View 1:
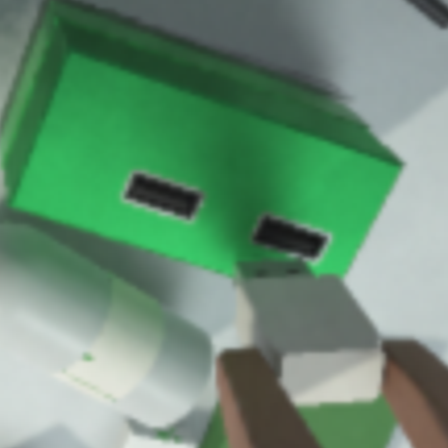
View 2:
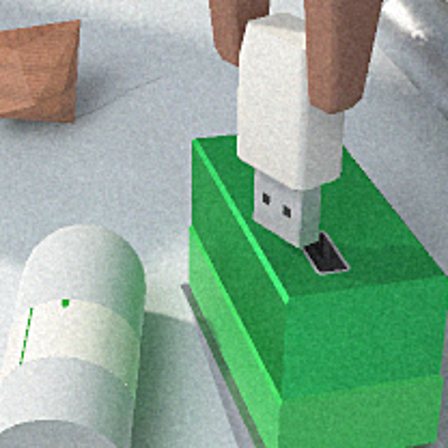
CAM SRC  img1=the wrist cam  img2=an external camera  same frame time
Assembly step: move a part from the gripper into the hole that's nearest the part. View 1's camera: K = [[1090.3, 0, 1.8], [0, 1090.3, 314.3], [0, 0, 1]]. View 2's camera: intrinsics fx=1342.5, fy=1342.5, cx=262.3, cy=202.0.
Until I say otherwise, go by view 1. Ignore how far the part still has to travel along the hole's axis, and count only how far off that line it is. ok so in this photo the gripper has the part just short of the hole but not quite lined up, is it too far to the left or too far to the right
too far to the left
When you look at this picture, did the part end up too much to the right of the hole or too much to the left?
left
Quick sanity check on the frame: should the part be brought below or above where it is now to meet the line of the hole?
Above
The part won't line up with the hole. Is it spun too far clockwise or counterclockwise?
It's spun 23° too far counterclockwise.
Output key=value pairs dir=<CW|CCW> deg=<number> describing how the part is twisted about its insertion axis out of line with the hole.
dir=CCW deg=23
